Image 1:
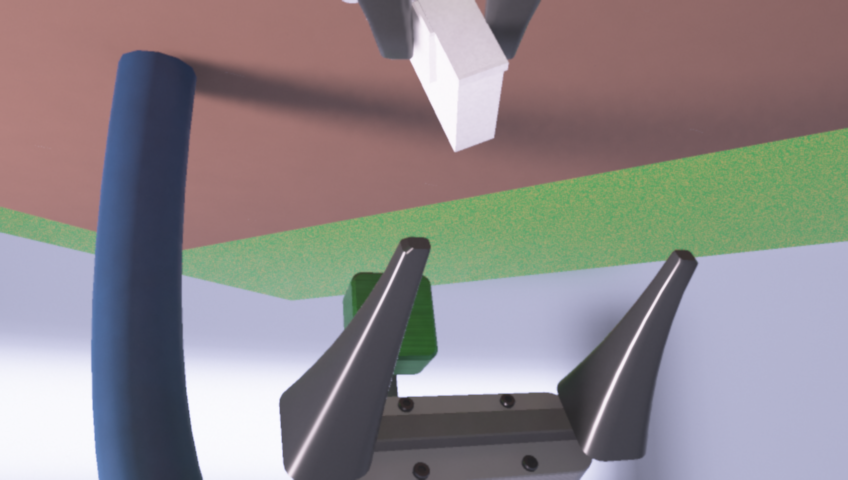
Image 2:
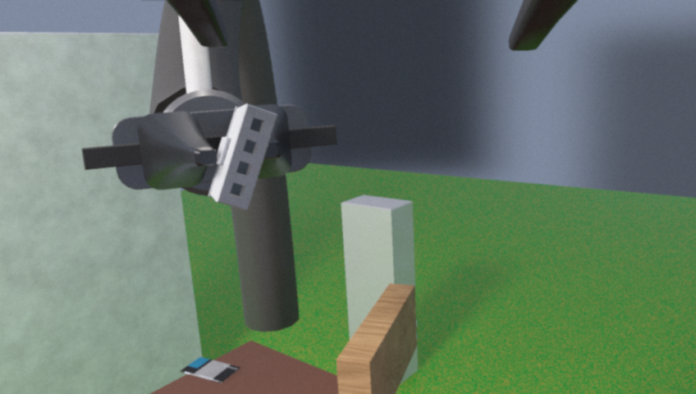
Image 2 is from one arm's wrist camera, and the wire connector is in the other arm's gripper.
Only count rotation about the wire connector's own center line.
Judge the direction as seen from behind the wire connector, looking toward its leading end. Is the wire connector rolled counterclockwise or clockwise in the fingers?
counterclockwise
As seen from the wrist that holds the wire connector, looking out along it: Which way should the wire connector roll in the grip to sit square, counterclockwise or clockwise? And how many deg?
24° clockwise
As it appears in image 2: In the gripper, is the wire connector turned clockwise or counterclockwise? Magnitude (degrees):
24° clockwise
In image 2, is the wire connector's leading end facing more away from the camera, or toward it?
toward
